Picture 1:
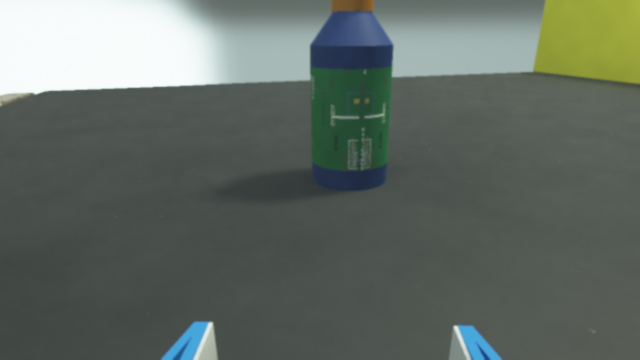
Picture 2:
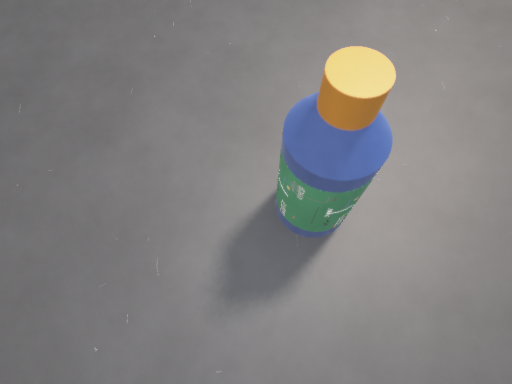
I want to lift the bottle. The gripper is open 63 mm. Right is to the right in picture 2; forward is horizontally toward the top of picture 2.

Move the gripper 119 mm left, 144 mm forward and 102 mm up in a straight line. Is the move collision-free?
Yes.
